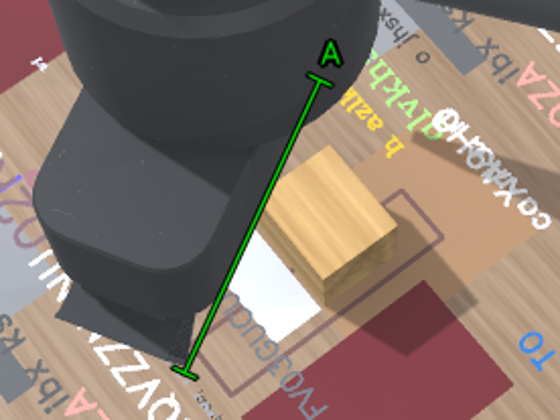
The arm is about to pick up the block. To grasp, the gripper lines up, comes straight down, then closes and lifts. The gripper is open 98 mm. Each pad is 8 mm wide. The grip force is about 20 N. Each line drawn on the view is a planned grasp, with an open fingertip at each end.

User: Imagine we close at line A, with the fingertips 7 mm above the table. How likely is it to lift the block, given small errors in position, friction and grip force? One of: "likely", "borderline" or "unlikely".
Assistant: unlikely
